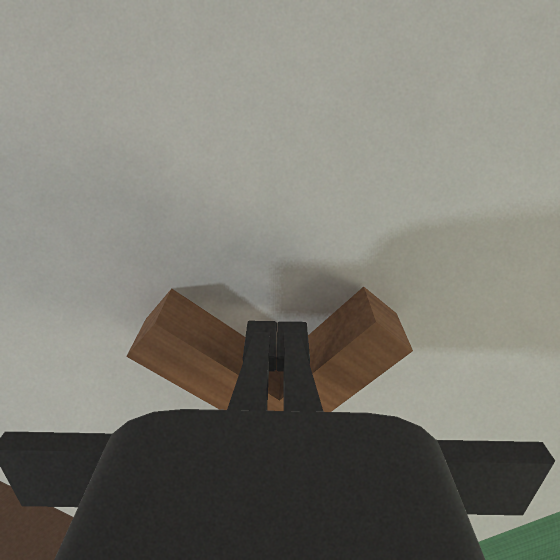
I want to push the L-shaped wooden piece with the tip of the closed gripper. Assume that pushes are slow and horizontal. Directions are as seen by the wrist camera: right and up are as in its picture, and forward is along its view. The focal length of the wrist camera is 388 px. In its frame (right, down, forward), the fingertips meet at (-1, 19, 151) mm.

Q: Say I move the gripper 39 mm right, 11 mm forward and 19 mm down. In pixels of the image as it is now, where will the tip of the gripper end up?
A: (371, 370)

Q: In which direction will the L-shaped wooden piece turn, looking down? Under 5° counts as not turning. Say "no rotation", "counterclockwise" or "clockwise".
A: clockwise

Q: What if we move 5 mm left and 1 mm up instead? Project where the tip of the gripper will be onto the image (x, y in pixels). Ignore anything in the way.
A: (263, 325)
